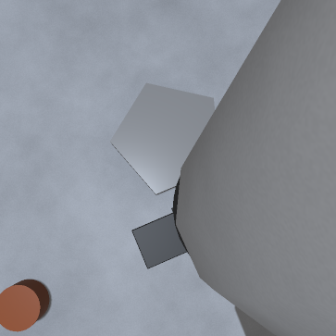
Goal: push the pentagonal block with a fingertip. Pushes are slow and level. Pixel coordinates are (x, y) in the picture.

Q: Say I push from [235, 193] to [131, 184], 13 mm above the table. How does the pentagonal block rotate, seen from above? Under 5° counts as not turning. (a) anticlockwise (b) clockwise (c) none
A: b

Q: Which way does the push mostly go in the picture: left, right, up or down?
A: left
